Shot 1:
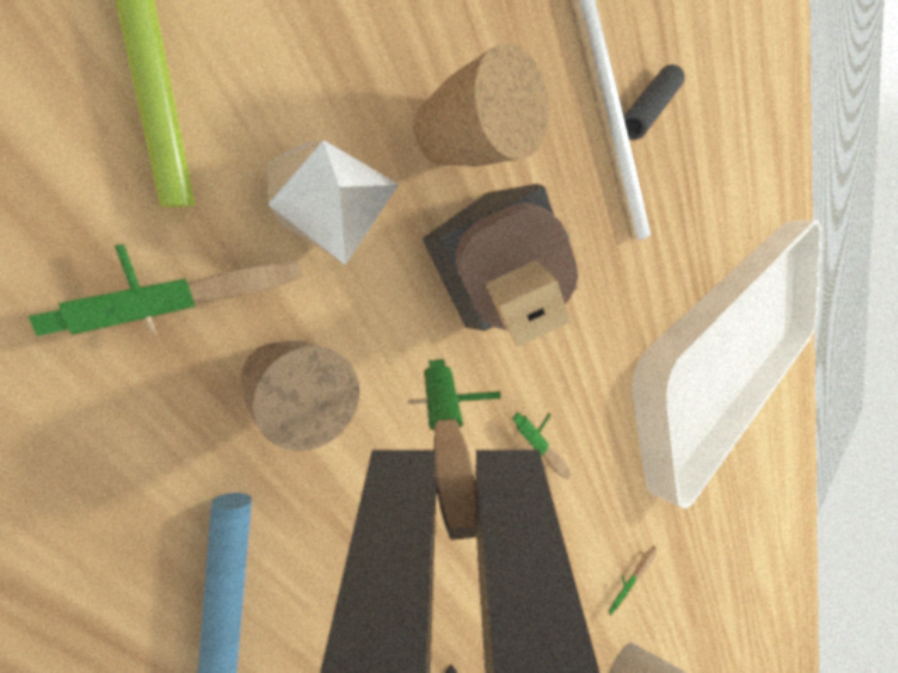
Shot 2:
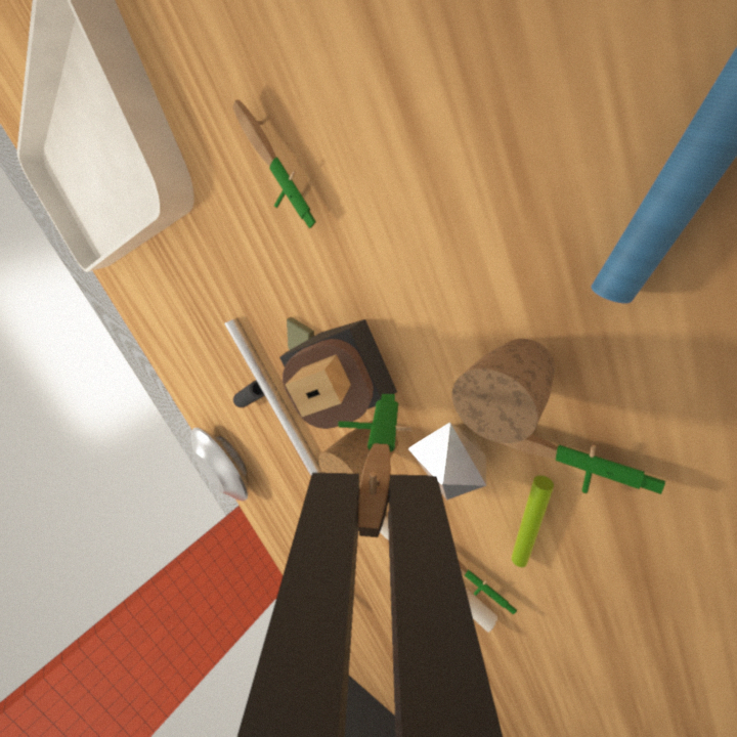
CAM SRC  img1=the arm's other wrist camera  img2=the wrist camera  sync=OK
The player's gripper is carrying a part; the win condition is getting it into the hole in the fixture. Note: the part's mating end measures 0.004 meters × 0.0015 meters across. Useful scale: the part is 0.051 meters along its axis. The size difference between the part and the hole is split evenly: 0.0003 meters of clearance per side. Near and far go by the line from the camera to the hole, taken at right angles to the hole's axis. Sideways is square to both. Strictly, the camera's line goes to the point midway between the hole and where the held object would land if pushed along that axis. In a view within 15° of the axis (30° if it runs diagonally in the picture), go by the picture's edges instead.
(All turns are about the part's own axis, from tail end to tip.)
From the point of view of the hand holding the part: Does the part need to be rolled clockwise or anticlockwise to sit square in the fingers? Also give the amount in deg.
Clockwise, 1°
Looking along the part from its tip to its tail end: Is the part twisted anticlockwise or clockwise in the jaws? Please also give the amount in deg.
Clockwise, 1°
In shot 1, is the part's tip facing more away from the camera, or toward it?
Away
